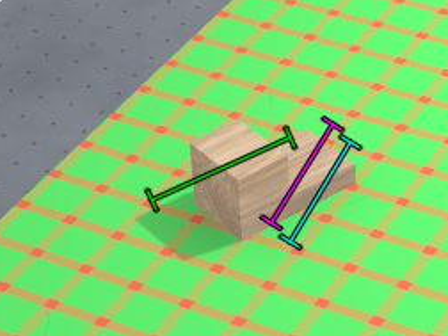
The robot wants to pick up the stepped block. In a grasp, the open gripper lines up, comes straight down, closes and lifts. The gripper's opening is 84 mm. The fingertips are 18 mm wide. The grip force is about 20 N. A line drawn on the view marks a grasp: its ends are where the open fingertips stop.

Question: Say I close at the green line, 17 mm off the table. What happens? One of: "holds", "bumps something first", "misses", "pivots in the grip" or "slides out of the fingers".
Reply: holds
